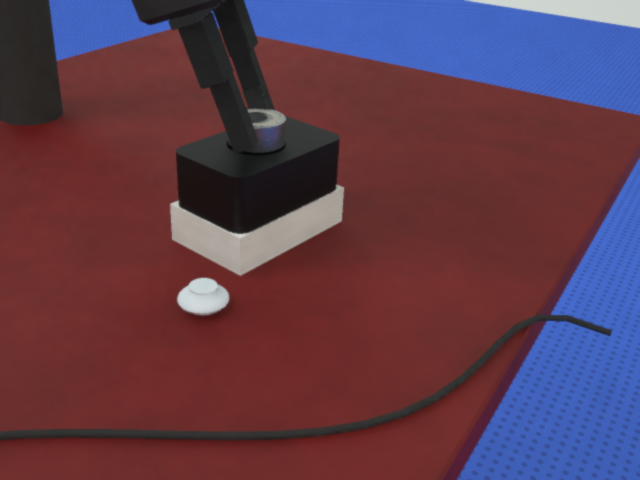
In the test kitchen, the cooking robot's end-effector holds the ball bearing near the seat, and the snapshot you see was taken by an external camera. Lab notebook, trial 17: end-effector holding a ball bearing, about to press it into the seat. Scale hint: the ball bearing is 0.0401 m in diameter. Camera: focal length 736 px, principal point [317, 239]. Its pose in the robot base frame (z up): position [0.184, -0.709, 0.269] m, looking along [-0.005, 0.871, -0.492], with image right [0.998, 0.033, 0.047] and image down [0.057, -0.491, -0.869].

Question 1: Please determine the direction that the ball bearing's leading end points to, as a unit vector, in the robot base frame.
[0.00, 0.00, -1.00]
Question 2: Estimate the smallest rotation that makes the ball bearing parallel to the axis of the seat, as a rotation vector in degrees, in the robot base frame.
[0, 0, 0]
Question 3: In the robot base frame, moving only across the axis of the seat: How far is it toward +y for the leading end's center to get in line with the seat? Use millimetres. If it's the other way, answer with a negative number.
-0.1
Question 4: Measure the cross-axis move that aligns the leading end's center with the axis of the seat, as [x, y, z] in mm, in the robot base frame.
[-0.3, -0.1, 0.0]
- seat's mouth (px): [256, 143]
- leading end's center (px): [256, 141]
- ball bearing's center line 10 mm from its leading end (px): [256, 128]
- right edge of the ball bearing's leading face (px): [285, 141]
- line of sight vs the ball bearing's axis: 68 degrees
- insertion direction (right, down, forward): [-0.05, 0.87, 0.49]
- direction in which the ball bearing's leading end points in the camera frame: [-0.05, 0.87, 0.49]
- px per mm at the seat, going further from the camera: 0.5
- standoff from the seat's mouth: 1.7 mm
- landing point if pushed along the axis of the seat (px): [256, 143]
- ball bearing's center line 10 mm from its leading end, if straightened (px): [256, 128]
